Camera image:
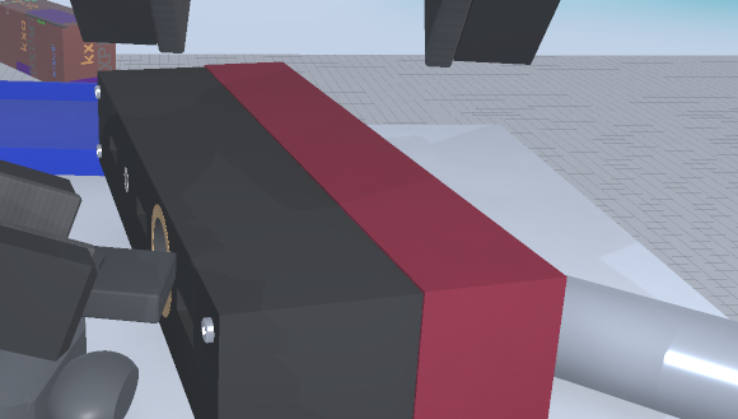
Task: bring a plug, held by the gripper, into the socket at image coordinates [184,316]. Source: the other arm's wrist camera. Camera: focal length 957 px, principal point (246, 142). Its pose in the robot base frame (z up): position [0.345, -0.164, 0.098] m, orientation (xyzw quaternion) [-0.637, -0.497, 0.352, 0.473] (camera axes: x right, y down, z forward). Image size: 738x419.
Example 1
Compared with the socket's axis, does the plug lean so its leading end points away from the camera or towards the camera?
Towards
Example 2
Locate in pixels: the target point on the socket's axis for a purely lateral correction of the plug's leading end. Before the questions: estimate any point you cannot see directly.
(133, 322)
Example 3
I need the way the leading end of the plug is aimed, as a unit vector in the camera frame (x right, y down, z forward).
[0.99, 0.08, -0.07]
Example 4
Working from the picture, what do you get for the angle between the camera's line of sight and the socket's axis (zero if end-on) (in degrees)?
79.8
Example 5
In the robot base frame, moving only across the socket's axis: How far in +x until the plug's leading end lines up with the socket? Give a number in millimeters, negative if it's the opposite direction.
-35.3
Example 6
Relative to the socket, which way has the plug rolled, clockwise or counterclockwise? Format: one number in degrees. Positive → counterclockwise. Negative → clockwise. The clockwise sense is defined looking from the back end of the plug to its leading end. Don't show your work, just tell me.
0.0
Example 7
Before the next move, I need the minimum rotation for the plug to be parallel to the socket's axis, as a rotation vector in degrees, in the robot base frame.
[2, 0, 20]
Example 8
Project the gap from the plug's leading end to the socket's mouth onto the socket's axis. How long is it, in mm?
9.8 mm
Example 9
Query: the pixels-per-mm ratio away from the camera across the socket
0.9
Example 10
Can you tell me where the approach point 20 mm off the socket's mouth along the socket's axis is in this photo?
(78, 327)
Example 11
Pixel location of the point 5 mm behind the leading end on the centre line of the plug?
(134, 283)
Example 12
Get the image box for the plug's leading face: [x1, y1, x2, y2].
[158, 251, 176, 325]
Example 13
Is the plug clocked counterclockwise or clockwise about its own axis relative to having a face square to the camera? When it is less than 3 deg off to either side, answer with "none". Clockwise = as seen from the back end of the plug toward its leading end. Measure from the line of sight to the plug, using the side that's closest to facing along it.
Clockwise
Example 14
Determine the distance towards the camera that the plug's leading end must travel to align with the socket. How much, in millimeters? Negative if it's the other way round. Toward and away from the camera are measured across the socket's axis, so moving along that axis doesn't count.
-42.6
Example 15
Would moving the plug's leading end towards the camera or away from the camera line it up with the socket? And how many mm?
42.6 mm away
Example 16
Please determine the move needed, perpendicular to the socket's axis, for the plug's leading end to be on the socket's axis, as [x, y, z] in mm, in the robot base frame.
[-35.3, 0.0, -24.3]
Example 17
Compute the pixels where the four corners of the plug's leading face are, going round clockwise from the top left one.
(176, 251), (175, 278), (158, 325), (159, 295)
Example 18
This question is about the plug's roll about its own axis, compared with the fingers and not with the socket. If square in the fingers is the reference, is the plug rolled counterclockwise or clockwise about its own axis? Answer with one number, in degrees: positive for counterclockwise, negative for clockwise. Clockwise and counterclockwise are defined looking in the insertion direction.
-0.3
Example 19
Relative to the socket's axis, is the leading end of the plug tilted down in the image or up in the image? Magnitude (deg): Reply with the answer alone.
10.8 deg down
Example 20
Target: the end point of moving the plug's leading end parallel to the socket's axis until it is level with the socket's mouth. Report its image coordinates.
(232, 280)
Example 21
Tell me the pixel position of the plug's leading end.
(168, 286)
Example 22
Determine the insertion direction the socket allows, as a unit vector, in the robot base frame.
[0.00, 1.00, 0.00]
